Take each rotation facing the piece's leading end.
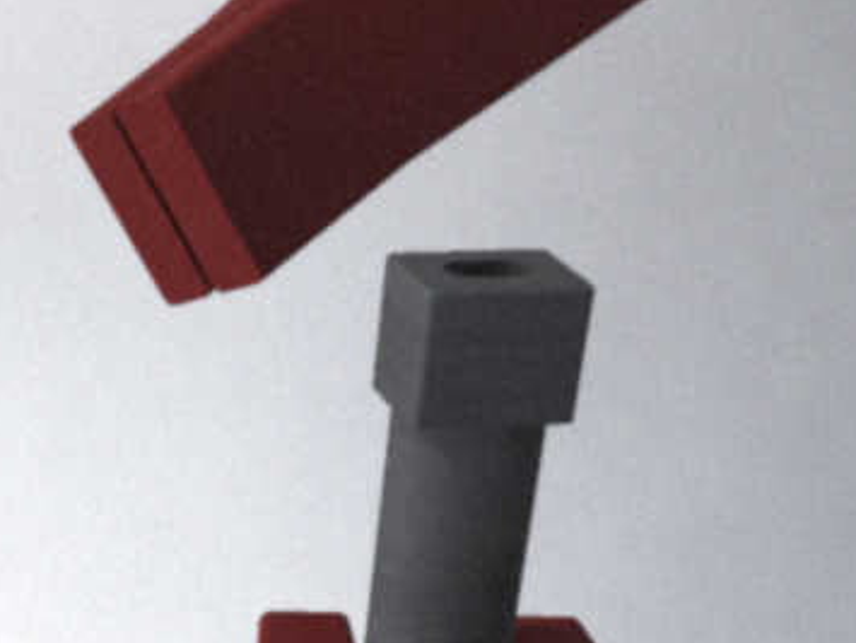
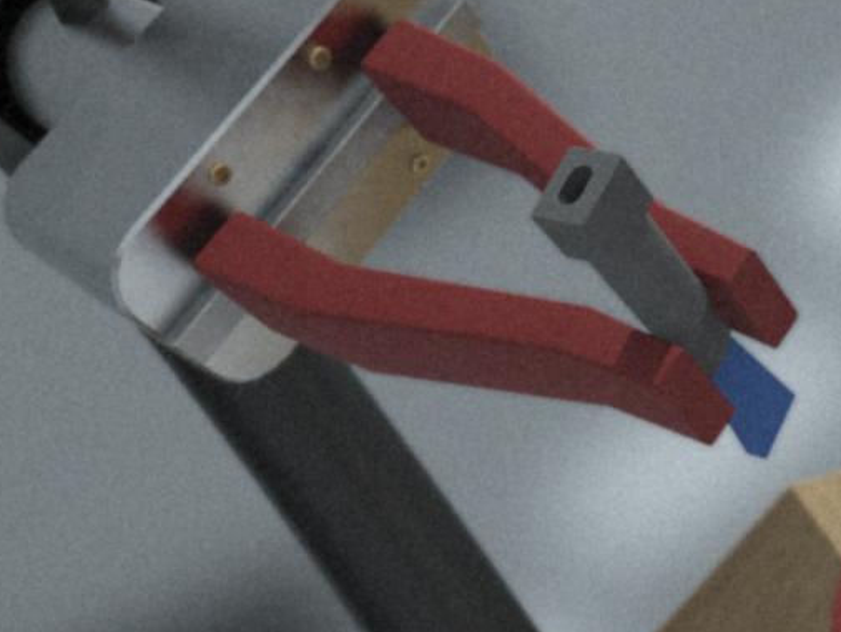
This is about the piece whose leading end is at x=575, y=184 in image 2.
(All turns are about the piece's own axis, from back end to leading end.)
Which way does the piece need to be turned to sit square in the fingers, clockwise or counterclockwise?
clockwise
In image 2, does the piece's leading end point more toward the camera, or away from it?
toward
